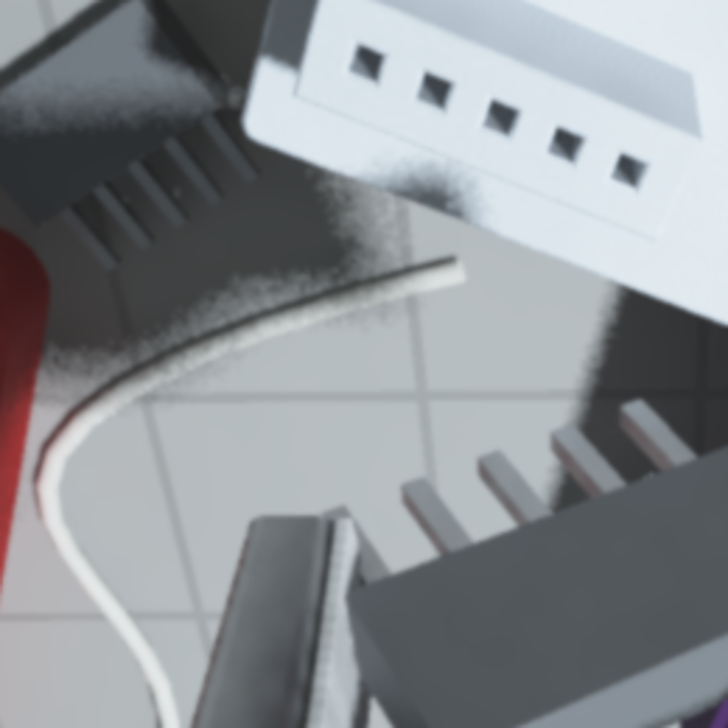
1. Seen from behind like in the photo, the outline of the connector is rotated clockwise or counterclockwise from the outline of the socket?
counterclockwise

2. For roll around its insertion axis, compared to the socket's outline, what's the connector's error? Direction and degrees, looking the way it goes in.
Counterclockwise 22.6°

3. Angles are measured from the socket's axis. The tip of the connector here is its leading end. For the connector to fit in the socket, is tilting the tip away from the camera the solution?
Yes

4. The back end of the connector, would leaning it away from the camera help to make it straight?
No

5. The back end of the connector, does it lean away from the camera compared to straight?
Yes

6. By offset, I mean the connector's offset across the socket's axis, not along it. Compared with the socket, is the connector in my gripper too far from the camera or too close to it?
It's too far from the camera.

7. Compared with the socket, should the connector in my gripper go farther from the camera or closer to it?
It should go closer to the camera.

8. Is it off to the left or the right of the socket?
right

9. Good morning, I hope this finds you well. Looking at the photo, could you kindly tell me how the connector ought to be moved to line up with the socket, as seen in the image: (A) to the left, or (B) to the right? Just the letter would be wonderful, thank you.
A

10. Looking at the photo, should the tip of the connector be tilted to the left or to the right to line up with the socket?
To the right.
